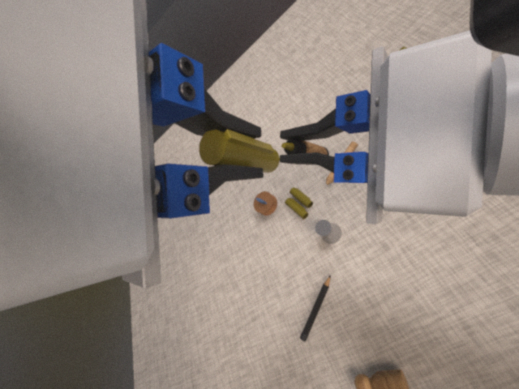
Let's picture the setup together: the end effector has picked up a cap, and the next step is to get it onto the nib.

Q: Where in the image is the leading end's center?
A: (268, 160)
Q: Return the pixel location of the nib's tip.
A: (283, 145)
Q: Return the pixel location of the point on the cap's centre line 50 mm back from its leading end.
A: (213, 147)
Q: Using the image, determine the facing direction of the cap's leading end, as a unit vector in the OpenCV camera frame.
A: [0.52, -0.02, 0.85]
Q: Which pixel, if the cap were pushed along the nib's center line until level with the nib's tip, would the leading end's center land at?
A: (282, 162)
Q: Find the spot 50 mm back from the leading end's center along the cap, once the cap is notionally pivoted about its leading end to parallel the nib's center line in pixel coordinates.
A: (206, 151)
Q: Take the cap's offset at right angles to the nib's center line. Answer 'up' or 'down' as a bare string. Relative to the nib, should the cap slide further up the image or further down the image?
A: up
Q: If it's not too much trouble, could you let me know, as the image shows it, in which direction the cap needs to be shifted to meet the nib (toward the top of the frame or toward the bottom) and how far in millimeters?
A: Toward the top of the frame, 11.1 mm
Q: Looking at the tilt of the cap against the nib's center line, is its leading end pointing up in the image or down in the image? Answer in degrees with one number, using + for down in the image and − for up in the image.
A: 3
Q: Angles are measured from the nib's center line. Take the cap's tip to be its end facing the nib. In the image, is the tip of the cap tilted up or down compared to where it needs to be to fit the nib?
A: down
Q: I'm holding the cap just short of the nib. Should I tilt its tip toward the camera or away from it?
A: Toward the camera.
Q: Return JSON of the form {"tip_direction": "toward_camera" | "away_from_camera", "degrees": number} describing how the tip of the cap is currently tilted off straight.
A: {"tip_direction": "away_from_camera", "degrees": 4}
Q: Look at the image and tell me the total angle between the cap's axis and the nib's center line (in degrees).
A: 5°
